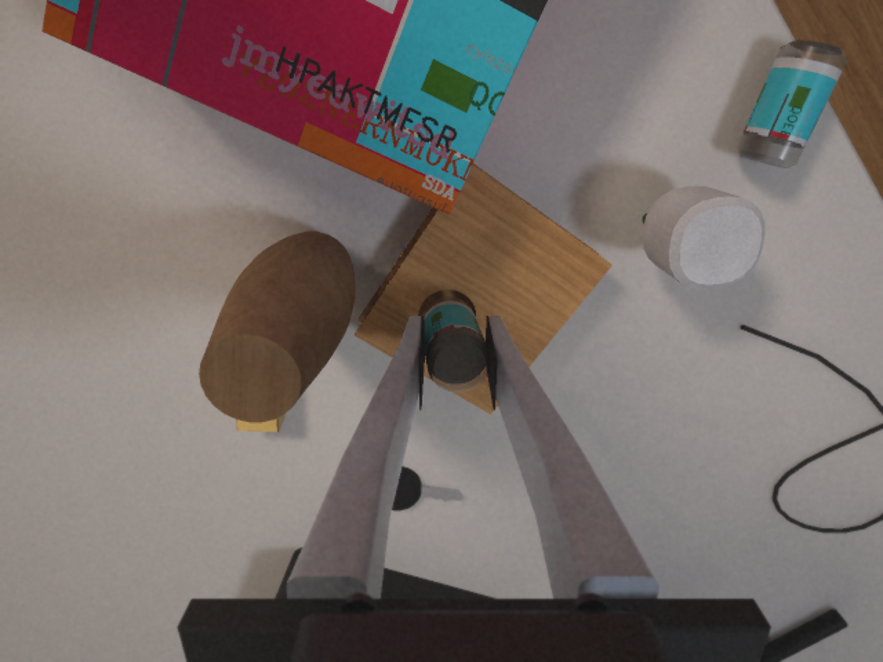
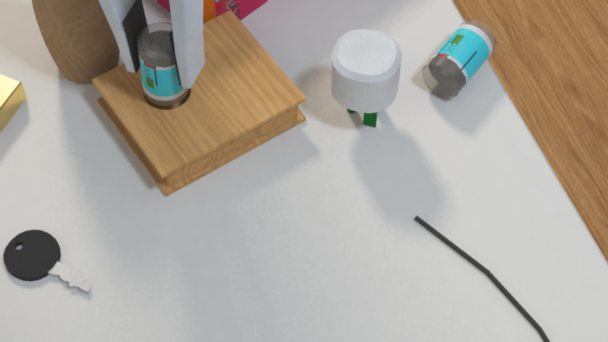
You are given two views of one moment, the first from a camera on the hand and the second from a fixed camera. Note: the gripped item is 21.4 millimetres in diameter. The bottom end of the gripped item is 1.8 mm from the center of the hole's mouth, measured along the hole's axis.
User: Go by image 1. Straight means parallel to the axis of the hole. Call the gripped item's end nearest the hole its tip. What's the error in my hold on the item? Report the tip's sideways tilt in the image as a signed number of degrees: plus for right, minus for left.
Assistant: -3°
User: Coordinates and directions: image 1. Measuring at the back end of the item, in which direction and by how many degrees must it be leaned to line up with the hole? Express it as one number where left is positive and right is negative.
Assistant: +3°
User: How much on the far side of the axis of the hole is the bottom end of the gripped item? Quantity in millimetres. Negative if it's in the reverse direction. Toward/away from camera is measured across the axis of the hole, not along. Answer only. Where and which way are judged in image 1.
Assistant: 1
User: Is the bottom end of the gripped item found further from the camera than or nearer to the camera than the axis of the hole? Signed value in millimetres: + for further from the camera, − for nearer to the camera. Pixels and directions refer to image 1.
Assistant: 1
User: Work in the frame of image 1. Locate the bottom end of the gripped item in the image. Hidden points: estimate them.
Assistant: [447, 321]
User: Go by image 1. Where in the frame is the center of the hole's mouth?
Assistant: [447, 317]
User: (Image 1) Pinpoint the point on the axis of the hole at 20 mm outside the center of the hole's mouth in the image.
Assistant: [450, 337]
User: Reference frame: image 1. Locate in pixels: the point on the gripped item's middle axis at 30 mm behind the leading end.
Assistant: [456, 354]
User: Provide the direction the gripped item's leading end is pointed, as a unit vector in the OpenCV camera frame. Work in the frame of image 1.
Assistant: [-0.09, -0.39, 0.91]
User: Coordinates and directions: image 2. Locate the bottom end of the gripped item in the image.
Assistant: [165, 90]
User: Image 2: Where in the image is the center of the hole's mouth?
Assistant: [167, 90]
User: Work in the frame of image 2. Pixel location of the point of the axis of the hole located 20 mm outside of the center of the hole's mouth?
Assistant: [162, 64]
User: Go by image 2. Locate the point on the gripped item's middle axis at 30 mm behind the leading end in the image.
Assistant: [162, 50]
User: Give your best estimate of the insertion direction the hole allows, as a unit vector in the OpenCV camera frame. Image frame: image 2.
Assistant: [0.00, 0.56, 0.83]
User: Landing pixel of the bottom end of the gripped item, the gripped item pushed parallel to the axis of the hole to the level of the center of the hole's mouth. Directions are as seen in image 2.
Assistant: [166, 92]
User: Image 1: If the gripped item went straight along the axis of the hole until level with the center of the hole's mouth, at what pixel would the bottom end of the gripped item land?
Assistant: [447, 319]
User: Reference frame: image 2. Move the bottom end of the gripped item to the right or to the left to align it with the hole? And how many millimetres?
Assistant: right, 1 mm
